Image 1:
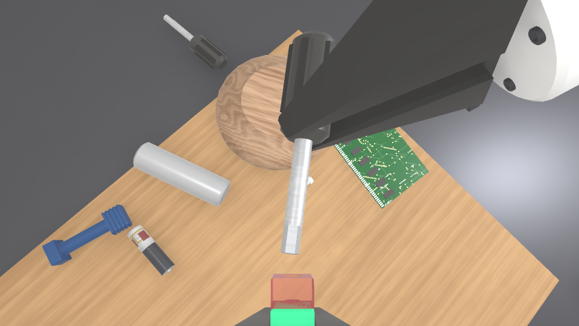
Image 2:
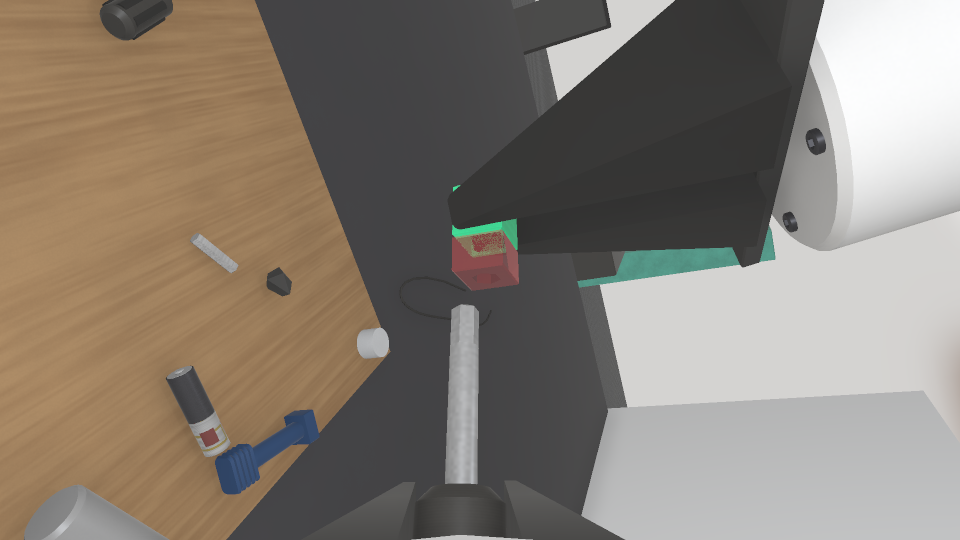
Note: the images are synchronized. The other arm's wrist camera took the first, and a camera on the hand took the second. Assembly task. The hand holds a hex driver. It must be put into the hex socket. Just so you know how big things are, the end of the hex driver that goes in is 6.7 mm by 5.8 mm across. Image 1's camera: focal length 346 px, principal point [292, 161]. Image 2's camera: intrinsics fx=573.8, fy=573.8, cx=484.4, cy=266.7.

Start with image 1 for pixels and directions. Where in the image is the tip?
[289, 253]

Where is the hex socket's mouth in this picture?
[292, 275]

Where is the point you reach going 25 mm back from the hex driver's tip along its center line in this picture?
[298, 183]

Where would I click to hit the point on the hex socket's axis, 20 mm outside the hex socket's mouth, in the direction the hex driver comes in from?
[292, 215]

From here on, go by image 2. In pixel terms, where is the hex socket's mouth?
[486, 278]

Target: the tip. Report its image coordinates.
[465, 309]

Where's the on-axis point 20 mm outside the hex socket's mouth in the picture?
[487, 359]

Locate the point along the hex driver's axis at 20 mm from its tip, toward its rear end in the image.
[463, 389]

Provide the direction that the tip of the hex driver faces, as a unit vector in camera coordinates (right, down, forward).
[0.00, -0.86, 0.52]

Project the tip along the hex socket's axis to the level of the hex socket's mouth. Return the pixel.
[465, 283]

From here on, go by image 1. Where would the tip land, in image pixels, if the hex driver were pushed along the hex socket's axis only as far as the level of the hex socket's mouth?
[289, 273]

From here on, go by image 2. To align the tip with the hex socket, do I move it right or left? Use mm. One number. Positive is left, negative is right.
-5.1

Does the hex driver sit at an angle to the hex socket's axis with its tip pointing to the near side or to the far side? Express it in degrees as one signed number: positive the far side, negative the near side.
7

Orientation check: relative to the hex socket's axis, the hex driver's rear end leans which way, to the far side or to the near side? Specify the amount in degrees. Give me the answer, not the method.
7 degrees to the near side

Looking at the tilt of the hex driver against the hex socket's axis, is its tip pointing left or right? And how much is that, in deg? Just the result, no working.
1 degree right

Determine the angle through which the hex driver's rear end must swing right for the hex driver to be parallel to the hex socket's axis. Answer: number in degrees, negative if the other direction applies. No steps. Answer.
1

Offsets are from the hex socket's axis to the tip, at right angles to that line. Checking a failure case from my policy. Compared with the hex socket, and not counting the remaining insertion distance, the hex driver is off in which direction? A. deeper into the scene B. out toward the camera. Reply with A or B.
A

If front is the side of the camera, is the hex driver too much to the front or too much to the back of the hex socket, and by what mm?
Too much to the back, 2.8 mm.
